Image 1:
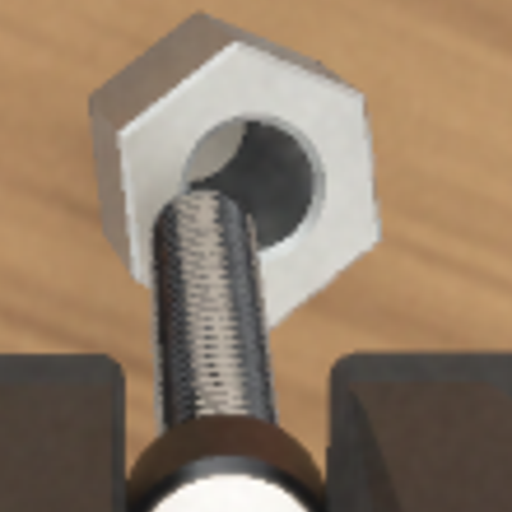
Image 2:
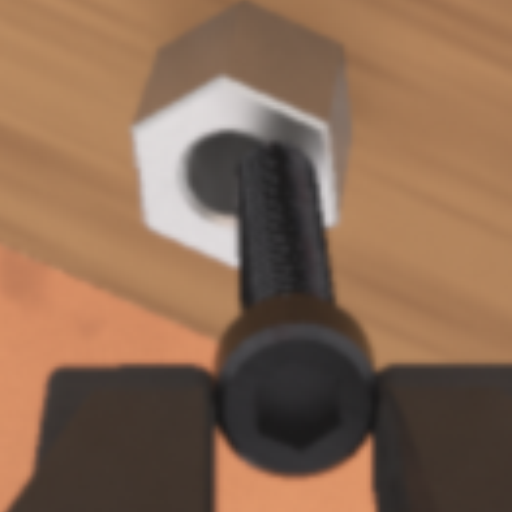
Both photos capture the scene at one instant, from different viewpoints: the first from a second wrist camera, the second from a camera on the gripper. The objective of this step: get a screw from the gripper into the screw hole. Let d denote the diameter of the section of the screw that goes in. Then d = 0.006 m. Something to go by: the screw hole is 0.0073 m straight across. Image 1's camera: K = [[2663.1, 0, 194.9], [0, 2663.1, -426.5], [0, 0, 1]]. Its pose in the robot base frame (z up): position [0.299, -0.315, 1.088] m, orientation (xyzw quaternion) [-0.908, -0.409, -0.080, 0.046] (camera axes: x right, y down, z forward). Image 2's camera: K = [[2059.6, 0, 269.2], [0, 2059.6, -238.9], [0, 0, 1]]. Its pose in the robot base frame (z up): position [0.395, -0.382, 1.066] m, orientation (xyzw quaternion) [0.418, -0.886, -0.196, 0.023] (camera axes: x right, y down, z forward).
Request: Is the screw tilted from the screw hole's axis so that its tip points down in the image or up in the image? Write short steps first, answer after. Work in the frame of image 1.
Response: Tip at [202, 236]
20 mm back along its center line: [216, 414]
If it were straight, that would be at [280, 331]
The difference has a component of 83.4 px down in the image
At about 21.0 px/mm, that's 83.4 / 21.0 = 4.0 mm
Its rear end leans asin(4.0 / 20) = 12° that way, so its tip points up in the image
So: up
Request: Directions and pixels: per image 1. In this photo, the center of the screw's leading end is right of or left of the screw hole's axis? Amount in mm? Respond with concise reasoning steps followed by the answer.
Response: Tip at [202, 236], screw hole at [253, 188]
Gap along the axis ≈ 2.5 mm
Pushed straight in, it lands at [194, 226]
Its miss has a component of 59.1 px left
Scale that way ≈ 17.43 px/mm
Offset = 59.1 / 17.43 = 3.4 mm
So: left, 3.4 mm
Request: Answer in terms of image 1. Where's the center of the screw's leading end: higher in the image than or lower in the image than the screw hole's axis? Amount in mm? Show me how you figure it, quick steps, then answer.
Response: Tip at [202, 236], screw hole at [253, 188]
Gap along the axis ≈ 2.5 mm
Pushed straight in, it lands at [194, 226]
Its miss has a component of 35.5 px down in the image
Scale that way ≈ 17.83 px/mm
Offset = 35.5 / 17.83 = 2.0 mm
So: lower, 2.0 mm
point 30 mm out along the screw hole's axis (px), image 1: [388, 326]
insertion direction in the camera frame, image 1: [-0.18, 0.02, 0.98]
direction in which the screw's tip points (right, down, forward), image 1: [-0.03, -0.18, 0.98]
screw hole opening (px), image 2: [233, 179]
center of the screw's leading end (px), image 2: [276, 179]
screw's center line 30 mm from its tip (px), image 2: [294, 380]
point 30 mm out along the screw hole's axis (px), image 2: [163, 461]
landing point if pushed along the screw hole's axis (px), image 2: [280, 159]
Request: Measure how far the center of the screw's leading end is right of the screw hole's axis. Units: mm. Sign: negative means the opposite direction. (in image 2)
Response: 3.0
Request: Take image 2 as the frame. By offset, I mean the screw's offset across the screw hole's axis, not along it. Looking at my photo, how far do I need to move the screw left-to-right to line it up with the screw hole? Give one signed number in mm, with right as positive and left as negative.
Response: -3.0 mm
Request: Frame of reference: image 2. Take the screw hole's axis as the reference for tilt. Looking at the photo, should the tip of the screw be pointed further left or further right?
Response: It should be pointed further right.
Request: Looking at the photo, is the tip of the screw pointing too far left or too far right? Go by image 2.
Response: It's pointing too far left.
